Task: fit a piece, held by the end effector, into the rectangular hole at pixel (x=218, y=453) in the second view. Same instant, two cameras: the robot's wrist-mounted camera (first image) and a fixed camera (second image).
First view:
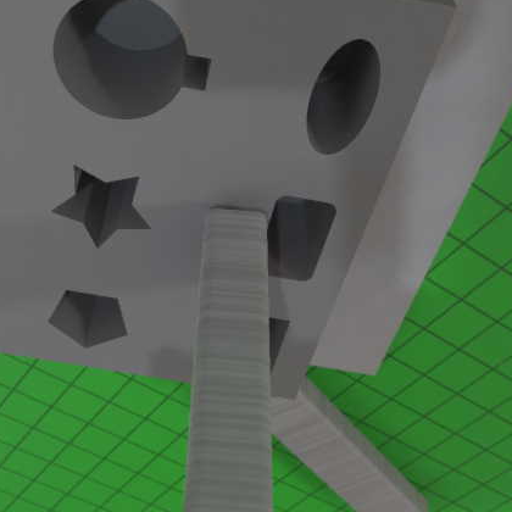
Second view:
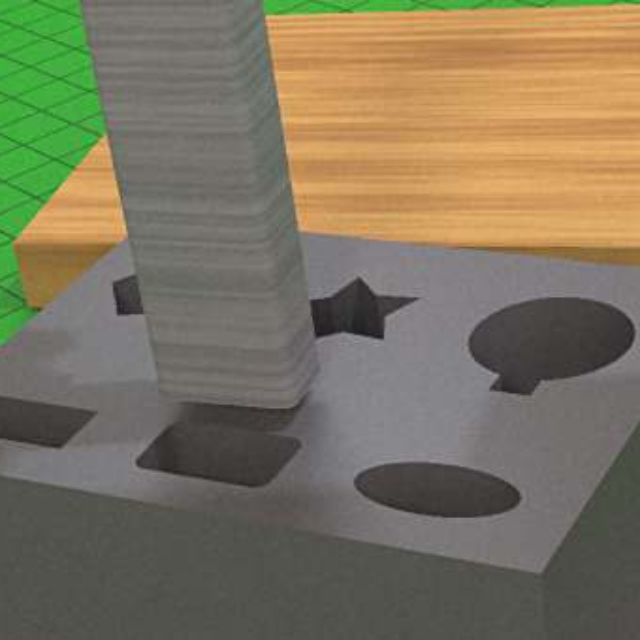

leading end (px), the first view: (232, 251)
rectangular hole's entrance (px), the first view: (294, 240)
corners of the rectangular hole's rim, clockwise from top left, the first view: (277, 193), (339, 204), (310, 282), (253, 273)
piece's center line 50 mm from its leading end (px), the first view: (226, 436)
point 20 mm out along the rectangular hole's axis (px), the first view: (298, 302)
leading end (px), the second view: (240, 381)
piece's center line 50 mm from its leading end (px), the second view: (181, 58)
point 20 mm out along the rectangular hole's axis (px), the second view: (194, 330)
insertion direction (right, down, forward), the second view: [0.13, 0.82, 0.55]
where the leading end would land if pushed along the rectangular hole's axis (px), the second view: (244, 403)
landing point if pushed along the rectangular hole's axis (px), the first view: (232, 240)
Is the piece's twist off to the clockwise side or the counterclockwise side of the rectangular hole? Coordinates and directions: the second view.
counterclockwise
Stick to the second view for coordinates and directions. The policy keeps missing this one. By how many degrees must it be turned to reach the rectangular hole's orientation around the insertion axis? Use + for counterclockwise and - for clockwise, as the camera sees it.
-6°
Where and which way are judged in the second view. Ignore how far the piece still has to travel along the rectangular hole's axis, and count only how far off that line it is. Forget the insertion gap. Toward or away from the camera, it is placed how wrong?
Too far away from the camera
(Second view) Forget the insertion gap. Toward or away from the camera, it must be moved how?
Toward the camera
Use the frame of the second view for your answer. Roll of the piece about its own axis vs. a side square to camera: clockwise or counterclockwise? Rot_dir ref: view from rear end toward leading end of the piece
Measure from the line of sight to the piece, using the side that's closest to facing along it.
clockwise
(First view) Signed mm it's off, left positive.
13.5 mm
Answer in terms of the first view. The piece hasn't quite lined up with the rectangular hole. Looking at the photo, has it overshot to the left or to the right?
It has overshot to the left.
